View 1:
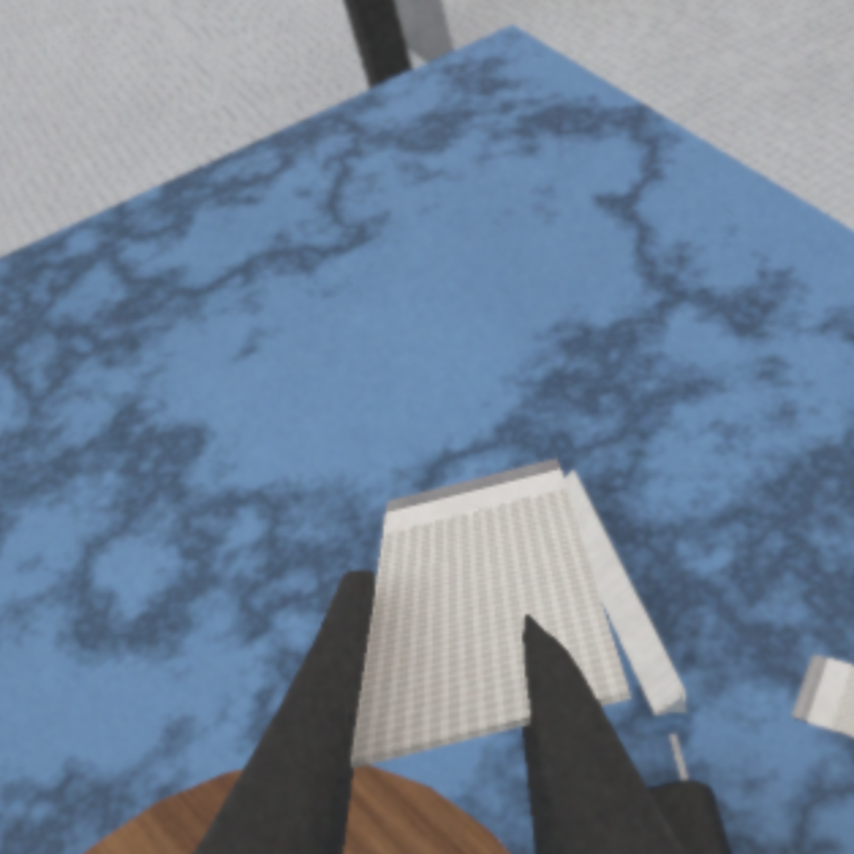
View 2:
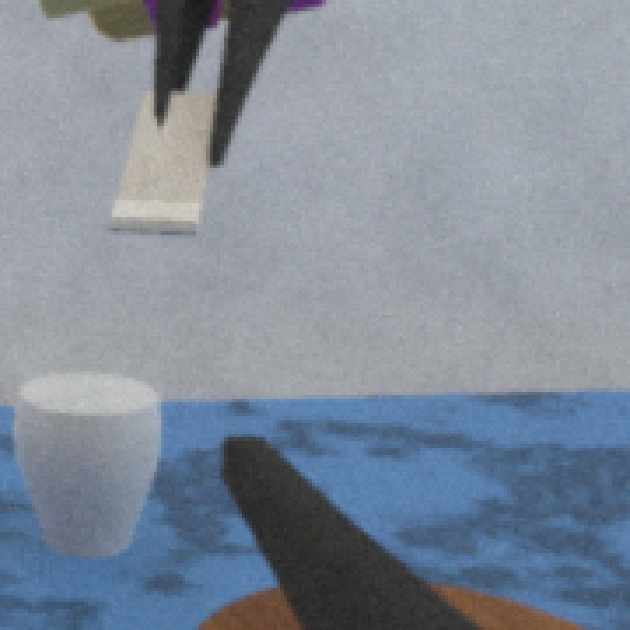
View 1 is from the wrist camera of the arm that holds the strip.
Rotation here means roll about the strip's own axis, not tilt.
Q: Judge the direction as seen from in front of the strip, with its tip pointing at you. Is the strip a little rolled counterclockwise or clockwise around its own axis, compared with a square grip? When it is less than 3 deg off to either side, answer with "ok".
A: clockwise
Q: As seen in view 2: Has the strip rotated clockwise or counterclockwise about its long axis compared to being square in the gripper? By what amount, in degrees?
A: clockwise, 15 deg
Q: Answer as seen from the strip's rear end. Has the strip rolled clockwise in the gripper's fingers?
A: no
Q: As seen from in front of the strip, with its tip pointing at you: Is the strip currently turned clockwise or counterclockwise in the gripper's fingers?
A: clockwise
